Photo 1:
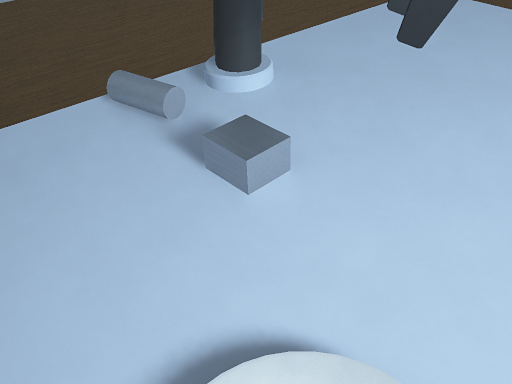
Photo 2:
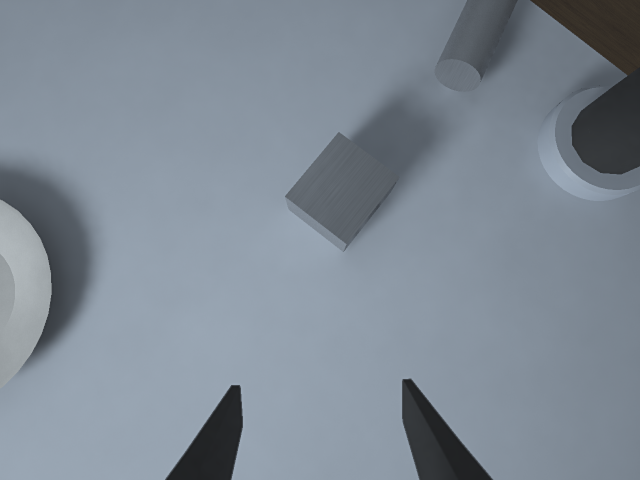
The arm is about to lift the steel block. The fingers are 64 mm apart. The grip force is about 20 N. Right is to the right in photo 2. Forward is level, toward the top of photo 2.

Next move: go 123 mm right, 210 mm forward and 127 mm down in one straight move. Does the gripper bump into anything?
No
